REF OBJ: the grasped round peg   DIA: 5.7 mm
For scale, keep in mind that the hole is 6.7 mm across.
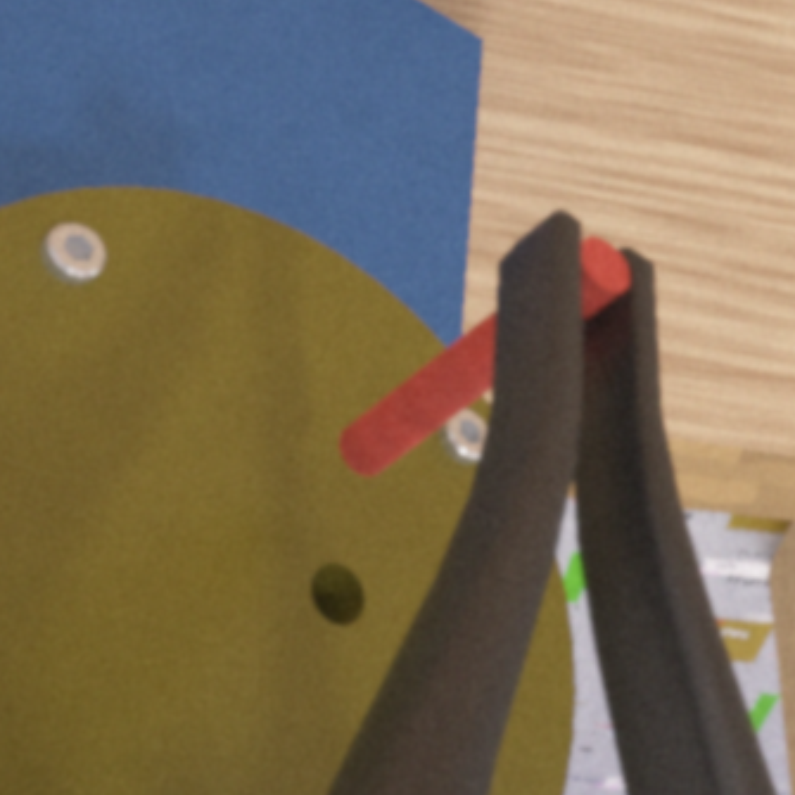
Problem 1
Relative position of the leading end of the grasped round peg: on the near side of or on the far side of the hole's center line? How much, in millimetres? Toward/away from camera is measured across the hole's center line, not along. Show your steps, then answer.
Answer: Tip at [362, 450], hole at [338, 593]
Gap along the axis ≈ 11.2 mm
Pushed straight in, it lands at [302, 496]
Its miss has a component of 23.5 px to the far side
Scale that way ≈ 7.61 px/mm
Offset = 23.5 / 7.61 = 3.1 mm
Answer: 3.1 mm to the far side
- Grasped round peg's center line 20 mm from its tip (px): [482, 358]
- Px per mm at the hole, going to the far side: 7.8
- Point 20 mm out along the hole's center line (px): [454, 513]
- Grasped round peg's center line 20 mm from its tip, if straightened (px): [482, 358]
